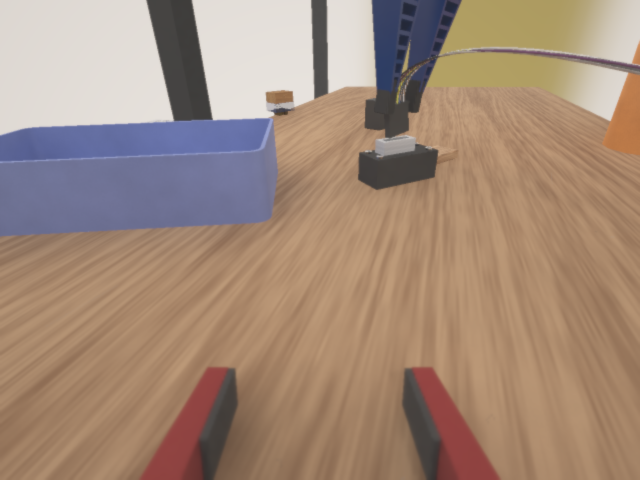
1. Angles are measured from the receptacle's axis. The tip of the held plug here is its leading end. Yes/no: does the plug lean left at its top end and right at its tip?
yes

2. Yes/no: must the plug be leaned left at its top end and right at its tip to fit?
no

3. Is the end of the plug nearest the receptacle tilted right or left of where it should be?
right
